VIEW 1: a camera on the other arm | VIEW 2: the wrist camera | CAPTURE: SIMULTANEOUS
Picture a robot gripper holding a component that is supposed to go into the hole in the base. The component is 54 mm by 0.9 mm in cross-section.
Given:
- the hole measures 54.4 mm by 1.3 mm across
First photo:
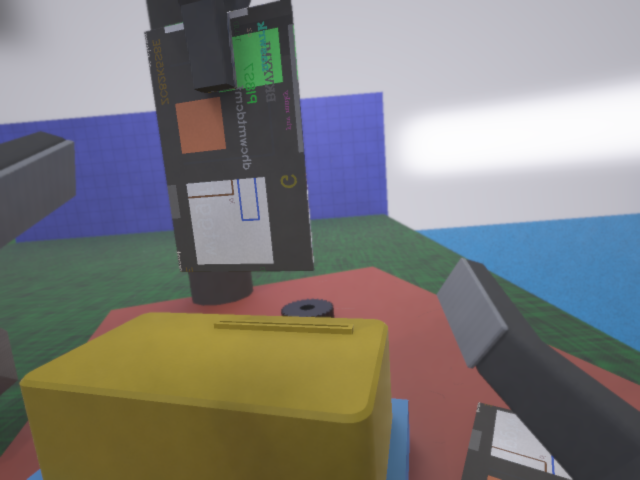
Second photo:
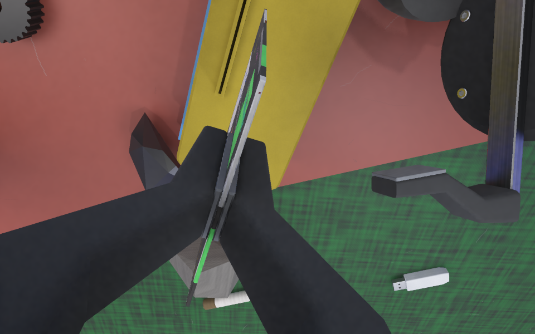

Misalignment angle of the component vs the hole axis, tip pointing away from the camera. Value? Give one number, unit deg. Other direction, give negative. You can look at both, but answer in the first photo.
0.0
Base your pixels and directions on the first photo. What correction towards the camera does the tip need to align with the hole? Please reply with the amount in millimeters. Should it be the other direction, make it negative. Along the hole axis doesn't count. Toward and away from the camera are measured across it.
-4
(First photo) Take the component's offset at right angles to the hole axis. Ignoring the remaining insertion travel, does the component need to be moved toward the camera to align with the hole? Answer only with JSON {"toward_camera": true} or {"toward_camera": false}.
{"toward_camera": false}
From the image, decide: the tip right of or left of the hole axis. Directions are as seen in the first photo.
left
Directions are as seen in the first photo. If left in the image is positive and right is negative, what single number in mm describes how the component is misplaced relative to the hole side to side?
+12 mm
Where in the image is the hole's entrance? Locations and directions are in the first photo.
[280, 323]
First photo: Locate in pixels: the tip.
[243, 271]
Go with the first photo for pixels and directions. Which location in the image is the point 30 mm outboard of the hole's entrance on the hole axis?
[272, 249]
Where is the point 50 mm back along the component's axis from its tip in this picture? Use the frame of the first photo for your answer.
[226, 130]
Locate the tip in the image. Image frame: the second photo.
[244, 78]
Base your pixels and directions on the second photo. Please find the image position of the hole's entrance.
[234, 38]
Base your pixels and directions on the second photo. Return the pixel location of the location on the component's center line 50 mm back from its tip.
[233, 132]
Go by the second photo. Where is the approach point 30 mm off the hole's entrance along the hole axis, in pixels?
[227, 54]
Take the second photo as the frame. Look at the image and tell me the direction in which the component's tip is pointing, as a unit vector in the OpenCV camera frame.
[0.00, -0.53, 0.85]
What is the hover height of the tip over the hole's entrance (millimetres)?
24 mm
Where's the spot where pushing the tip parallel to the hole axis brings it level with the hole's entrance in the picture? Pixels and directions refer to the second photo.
[247, 63]
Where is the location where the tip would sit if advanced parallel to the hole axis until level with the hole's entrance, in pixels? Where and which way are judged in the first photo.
[250, 332]
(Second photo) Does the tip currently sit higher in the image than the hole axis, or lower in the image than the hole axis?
lower
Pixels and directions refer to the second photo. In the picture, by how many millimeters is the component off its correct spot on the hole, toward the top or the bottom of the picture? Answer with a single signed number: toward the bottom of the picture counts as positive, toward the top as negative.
+11 mm
